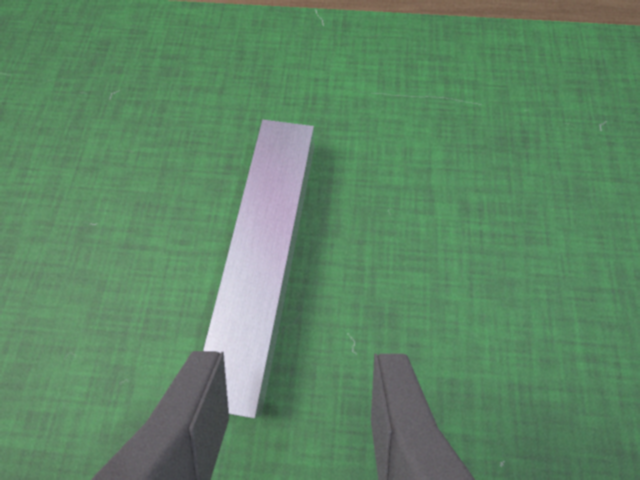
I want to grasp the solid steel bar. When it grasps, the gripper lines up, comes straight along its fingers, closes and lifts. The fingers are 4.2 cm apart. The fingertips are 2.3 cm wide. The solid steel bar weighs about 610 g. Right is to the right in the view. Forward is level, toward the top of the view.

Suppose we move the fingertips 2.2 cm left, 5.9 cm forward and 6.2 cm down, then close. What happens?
It's held firmly, and lifts cleanly.

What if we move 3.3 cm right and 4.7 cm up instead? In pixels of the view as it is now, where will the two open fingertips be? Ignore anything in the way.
[347, 379] and [580, 382]

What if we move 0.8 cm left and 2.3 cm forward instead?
[208, 306] and [344, 307]

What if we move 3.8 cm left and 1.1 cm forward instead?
[103, 347] and [242, 349]
